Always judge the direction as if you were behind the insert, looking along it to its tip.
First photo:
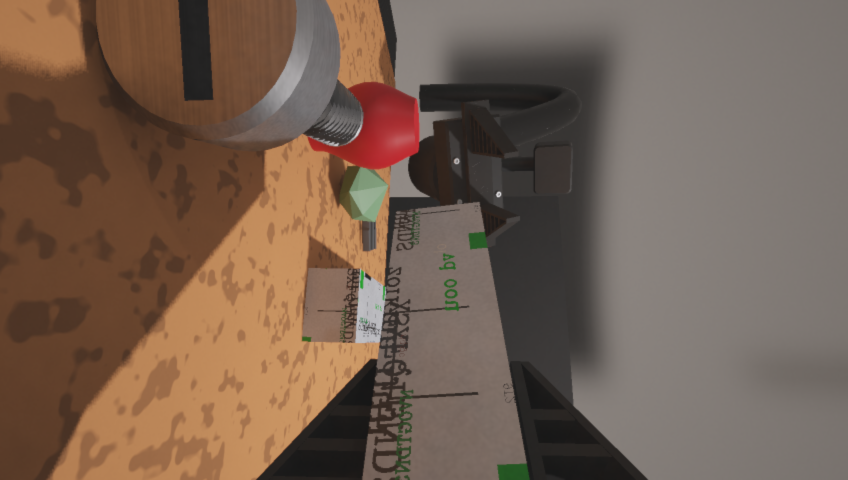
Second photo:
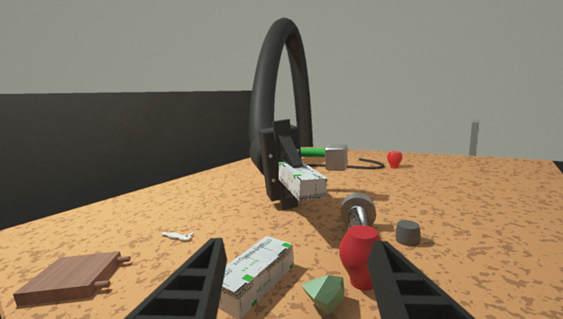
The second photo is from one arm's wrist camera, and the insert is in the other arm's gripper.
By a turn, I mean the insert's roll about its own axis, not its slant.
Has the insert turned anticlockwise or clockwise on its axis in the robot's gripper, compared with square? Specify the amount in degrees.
anticlockwise, 8.0 degrees
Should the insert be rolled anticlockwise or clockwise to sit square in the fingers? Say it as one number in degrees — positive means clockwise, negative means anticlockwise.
8.0
